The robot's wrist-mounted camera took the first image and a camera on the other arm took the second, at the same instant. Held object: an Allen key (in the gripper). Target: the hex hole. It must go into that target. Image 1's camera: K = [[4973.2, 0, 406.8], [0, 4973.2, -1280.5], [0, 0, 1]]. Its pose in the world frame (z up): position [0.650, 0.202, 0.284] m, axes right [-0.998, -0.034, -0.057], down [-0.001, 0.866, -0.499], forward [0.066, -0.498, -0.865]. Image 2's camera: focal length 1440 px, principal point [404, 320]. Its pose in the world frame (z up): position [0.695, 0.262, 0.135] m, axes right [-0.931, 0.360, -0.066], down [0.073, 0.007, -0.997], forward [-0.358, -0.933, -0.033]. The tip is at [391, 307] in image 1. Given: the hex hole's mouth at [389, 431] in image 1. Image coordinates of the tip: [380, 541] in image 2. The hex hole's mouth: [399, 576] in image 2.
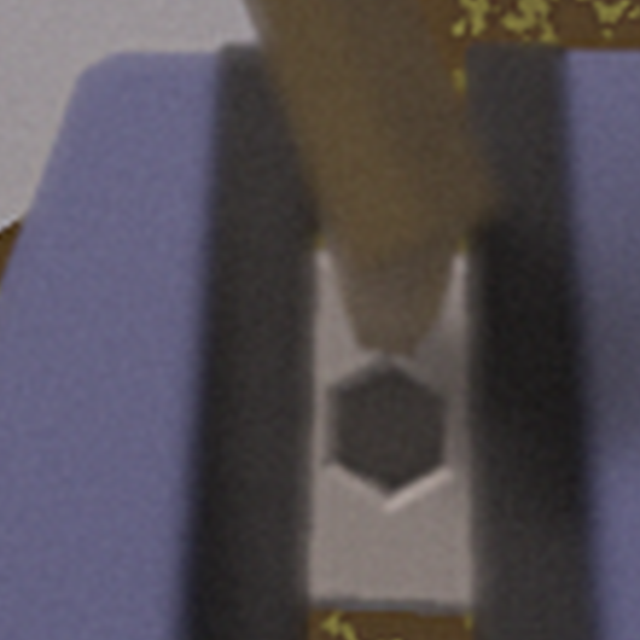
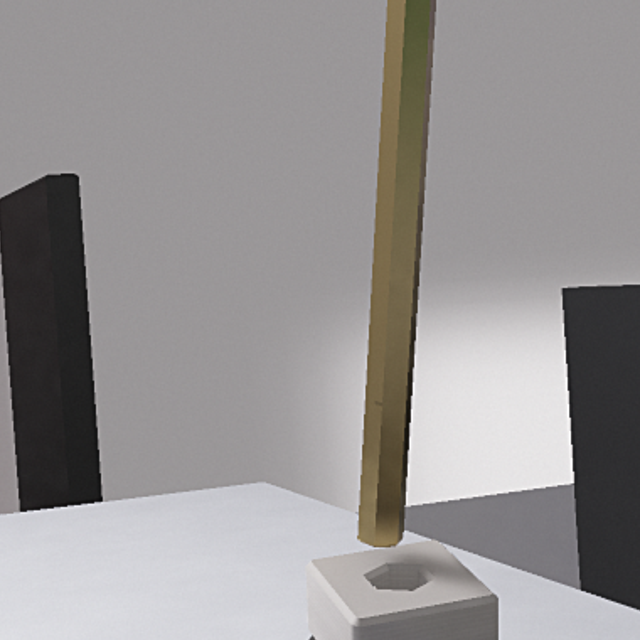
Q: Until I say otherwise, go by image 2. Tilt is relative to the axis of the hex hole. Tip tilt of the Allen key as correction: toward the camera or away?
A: As correction, the tip should be tilted 4° away from the camera.

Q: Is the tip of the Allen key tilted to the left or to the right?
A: The tip is tilted to the left.

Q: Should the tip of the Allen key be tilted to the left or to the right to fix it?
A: The tip should be tilted to the right.

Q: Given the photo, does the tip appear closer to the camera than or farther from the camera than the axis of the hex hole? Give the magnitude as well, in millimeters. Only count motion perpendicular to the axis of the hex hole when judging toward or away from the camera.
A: farther, 3.7 mm

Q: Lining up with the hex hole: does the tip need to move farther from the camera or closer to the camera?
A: closer

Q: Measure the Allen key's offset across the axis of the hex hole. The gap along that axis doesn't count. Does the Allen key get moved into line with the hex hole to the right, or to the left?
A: right

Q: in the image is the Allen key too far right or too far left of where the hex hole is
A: too far left
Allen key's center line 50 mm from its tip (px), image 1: [391, 226]
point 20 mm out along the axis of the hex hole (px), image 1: [323, 444]
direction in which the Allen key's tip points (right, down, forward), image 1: [0.00, 0.34, 0.94]
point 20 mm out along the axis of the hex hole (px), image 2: [393, 292]
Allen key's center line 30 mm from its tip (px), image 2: [405, 114]
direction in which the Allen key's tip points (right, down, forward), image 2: [-0.06, 0.98, 0.17]
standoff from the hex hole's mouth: 1.1 mm
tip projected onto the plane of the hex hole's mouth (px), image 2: [380, 555]
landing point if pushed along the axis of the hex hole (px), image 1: [394, 307]
